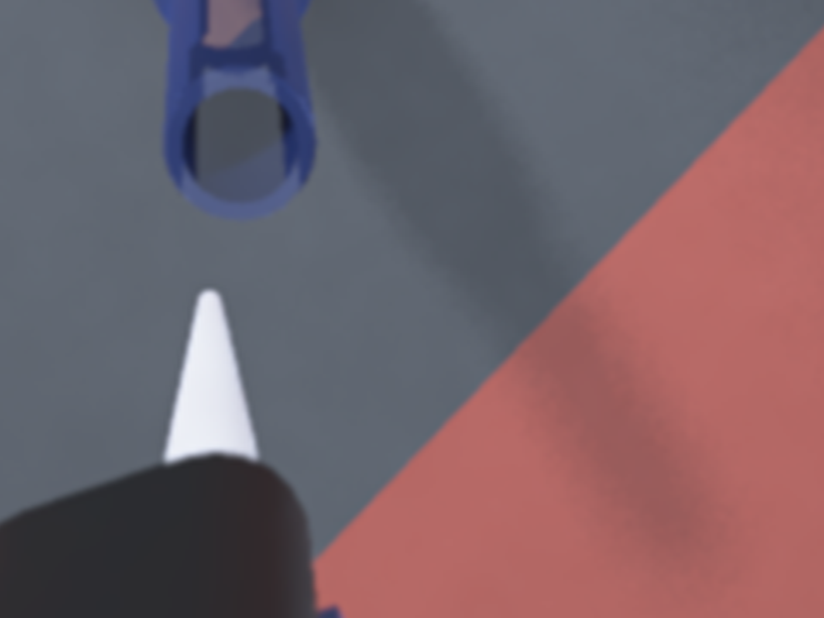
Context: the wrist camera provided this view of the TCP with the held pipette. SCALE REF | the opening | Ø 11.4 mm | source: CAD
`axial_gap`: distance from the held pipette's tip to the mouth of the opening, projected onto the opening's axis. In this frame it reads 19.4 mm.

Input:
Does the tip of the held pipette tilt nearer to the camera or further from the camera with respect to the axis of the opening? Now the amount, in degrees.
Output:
0 deg
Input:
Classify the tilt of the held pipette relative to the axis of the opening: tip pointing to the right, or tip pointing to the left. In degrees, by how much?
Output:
0 deg
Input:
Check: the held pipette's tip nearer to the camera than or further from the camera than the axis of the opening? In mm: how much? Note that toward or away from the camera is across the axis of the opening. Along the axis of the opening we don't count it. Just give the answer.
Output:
Further, 6.3 mm
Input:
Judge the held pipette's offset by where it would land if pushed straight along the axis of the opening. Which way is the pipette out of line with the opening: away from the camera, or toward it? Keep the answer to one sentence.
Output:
It is out of line away from the camera.
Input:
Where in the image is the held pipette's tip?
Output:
(209, 301)
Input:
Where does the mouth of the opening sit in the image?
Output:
(239, 145)
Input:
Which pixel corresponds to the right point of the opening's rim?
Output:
(298, 143)
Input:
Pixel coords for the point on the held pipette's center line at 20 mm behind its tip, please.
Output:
(211, 419)
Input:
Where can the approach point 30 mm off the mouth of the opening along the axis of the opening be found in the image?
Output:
(246, 284)
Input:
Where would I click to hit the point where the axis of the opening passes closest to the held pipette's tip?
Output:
(243, 229)
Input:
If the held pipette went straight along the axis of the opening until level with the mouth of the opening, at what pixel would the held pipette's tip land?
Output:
(209, 210)
